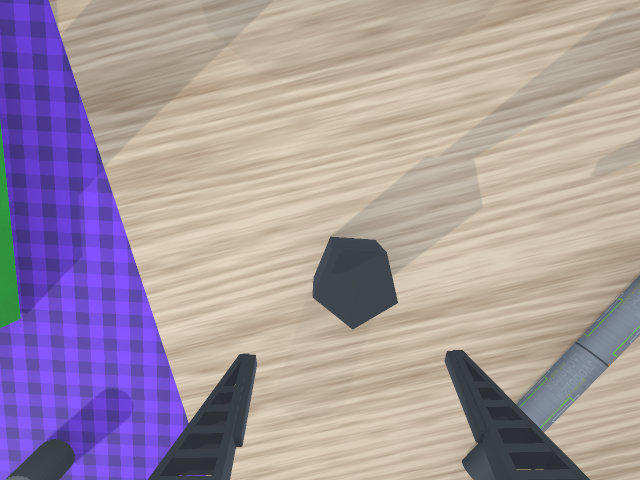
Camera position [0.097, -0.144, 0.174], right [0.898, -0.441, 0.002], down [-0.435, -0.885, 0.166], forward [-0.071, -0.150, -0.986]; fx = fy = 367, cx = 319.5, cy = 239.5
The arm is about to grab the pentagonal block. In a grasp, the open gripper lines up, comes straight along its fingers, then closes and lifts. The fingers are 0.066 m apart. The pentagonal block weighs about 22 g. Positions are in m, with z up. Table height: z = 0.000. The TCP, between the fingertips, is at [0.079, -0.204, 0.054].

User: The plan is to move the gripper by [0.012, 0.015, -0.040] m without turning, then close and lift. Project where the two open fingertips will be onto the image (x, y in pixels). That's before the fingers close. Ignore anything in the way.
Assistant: [279, 275] and [426, 273]

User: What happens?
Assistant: It's held firmly, and lifts cleanly.
